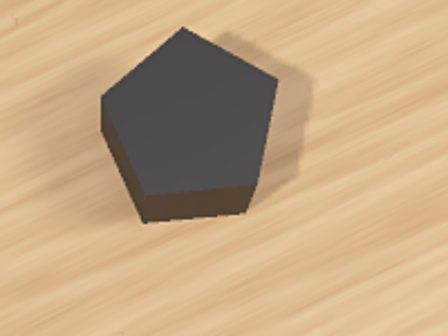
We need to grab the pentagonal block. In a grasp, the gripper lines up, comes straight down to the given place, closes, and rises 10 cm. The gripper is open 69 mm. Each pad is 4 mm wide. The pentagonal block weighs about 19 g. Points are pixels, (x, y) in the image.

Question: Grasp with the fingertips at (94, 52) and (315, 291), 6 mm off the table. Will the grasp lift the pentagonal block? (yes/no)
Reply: yes
